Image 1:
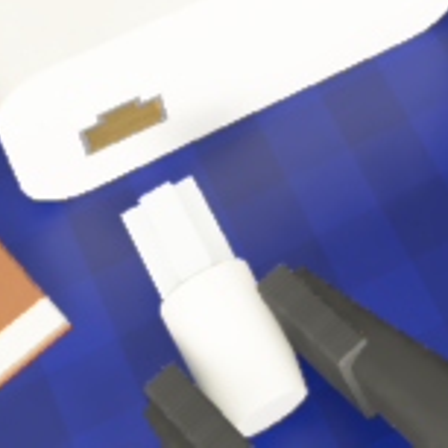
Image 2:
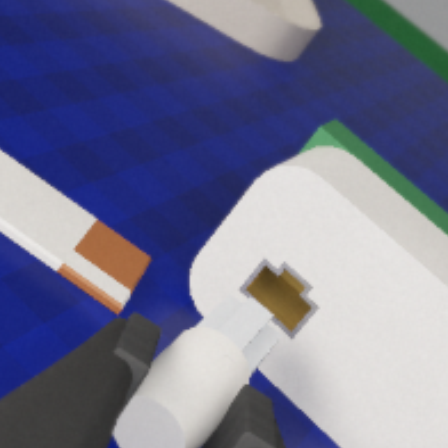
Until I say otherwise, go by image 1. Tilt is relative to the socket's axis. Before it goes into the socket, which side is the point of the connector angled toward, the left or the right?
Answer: It's angled toward the left.

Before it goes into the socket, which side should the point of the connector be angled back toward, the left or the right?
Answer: It should be angled back toward the right.

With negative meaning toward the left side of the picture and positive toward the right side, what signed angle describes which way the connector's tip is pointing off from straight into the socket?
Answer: -2°

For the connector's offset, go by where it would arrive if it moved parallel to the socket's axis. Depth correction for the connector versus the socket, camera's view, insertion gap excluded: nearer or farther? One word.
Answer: nearer

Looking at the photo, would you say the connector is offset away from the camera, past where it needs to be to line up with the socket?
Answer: Yes

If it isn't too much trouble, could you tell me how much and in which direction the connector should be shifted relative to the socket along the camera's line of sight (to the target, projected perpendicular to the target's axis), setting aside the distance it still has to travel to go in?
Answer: 1 mm toward the camera

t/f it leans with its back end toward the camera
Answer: false
